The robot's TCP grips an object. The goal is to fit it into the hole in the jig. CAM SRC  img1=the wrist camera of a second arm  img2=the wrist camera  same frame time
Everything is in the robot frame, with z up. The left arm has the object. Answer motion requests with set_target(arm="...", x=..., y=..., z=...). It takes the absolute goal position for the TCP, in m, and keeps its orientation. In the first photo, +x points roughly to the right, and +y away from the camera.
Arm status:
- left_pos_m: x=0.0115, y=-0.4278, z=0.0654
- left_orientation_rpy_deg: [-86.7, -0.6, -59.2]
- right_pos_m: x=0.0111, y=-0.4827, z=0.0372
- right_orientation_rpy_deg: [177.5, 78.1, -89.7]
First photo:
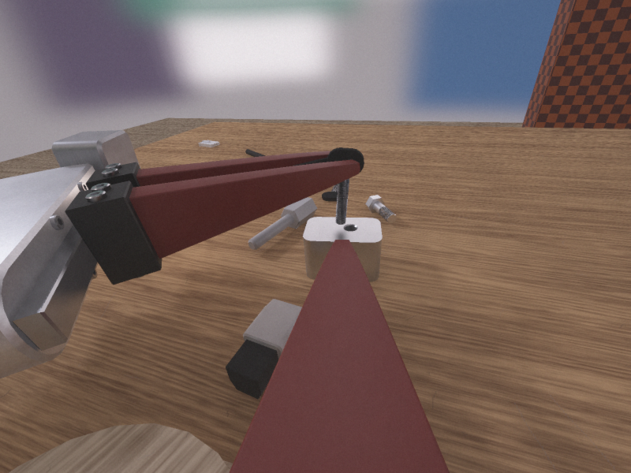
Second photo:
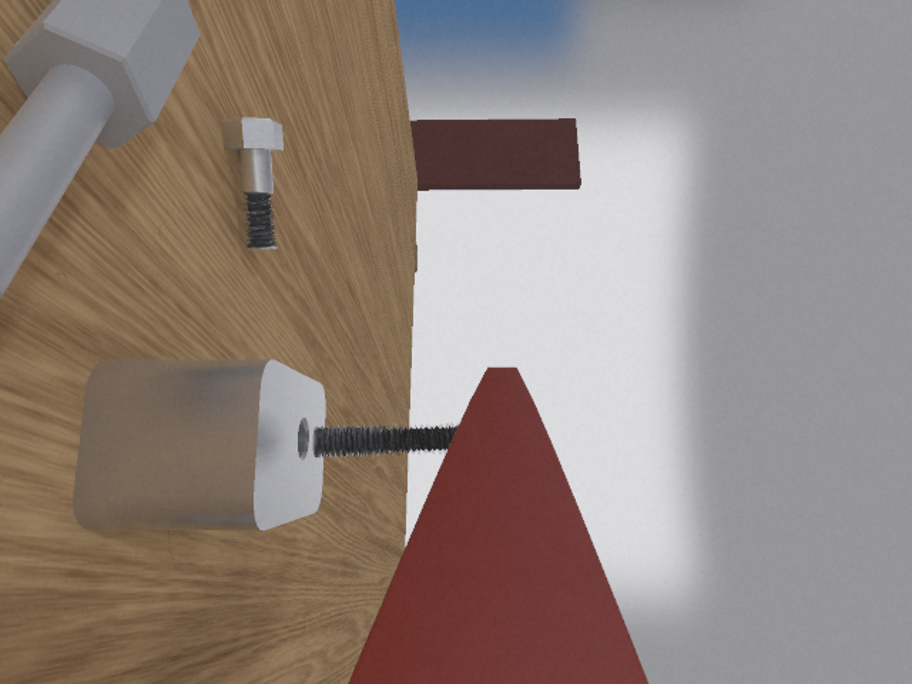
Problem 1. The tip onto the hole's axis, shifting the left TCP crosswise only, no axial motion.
set_target(arm="left", x=0.0172, y=-0.4270, z=0.0654)
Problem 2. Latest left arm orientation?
[-86.7, -0.6, -59.2]
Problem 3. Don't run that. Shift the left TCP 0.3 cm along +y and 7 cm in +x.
set_target(arm="left", x=0.0815, y=-0.4248, z=0.0654)
